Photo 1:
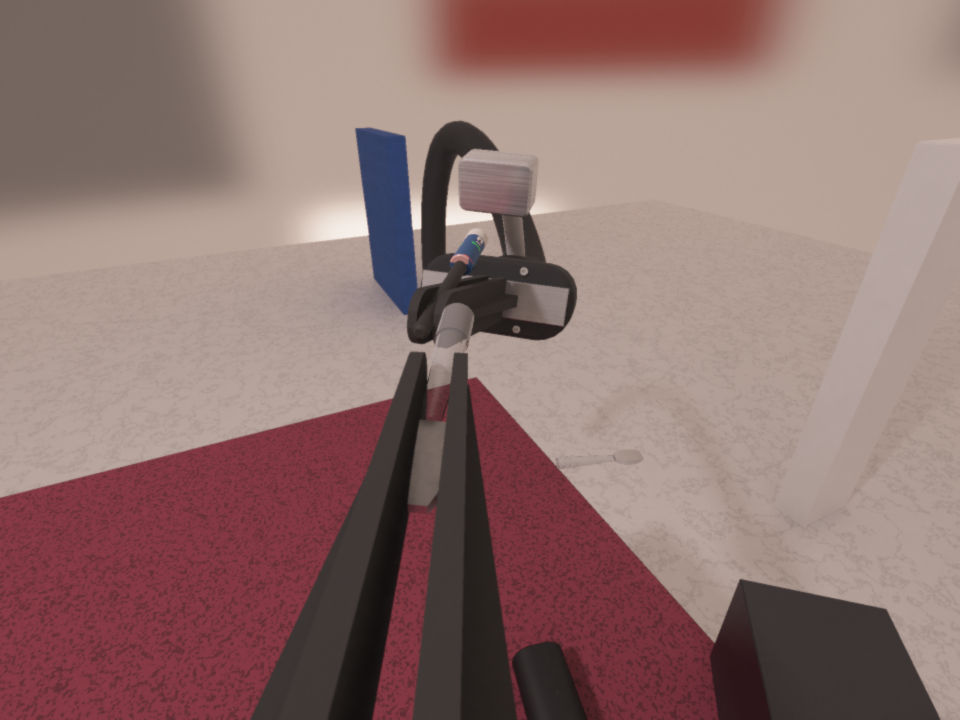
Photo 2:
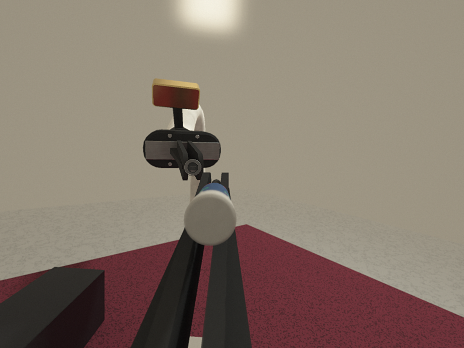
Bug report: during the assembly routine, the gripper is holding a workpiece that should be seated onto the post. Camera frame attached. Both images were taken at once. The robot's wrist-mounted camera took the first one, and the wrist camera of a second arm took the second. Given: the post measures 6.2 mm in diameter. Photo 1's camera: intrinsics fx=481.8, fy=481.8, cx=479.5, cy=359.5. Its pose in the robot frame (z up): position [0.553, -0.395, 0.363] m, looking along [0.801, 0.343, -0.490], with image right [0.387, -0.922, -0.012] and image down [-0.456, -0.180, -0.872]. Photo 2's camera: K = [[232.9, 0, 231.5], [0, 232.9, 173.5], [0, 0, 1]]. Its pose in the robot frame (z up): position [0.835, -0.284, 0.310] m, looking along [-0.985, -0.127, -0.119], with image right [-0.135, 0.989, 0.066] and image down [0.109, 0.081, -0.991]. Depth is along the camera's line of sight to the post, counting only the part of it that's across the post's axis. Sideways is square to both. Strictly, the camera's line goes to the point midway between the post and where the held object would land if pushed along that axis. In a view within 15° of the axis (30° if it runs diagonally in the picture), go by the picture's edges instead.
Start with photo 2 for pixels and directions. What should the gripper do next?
Swing the workpiece's back end 6° right, pivoting on its leading end. Move the workpiece 15 mm right and 11 mm toward the bottom of the picture. Then slide it straight on.
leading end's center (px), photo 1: (458, 316)
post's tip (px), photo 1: (419, 333)
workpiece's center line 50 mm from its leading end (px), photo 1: (431, 415)
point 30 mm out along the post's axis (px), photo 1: (390, 381)
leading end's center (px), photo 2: (192, 167)
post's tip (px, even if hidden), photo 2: (216, 184)
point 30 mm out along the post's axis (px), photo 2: (216, 181)
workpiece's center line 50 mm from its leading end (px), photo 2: (192, 168)
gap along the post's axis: 2 mm
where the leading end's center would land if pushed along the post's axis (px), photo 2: (192, 167)
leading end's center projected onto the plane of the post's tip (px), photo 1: (459, 313)

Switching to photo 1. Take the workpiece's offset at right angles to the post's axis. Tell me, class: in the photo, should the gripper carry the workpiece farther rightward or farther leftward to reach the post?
It should carry it farther leftward.

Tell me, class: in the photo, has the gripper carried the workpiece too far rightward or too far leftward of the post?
It has carried it too far rightward.
